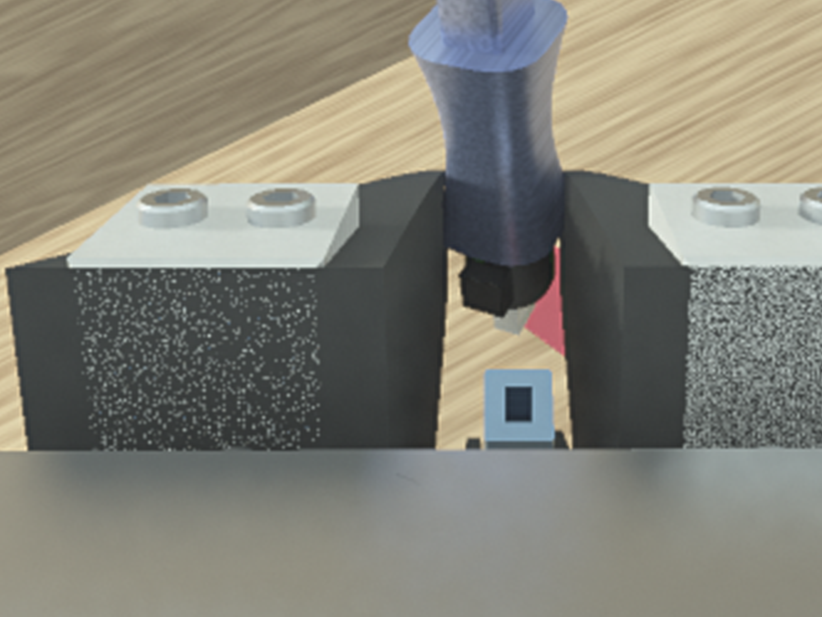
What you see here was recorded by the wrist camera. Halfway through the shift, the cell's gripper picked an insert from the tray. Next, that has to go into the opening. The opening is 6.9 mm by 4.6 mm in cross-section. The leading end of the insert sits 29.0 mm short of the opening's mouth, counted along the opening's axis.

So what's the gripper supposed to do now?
Swing the insert's tail end 4° to the right and 5° nearer to the camera, pivoting on its tip. Turn it 24° anticlockwise, as seen from its tail end. Move the insert 0.0006 m to the right and 0.0046 m further from the camera. Then slide it straight in.
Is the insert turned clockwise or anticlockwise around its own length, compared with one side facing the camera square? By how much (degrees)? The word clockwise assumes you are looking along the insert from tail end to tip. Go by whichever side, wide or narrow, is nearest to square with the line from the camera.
Clockwise, 27°
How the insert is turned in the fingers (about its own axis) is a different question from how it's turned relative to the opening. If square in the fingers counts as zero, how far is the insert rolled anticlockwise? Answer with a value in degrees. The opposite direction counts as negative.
-24
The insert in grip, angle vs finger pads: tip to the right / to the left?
Right
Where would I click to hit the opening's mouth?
[518, 404]
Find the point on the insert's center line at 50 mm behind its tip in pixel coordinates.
[488, 22]
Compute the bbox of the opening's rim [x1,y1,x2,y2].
[504, 386, 532, 422]
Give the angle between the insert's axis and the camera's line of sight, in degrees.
43°
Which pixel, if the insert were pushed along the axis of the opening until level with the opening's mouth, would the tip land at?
[514, 428]
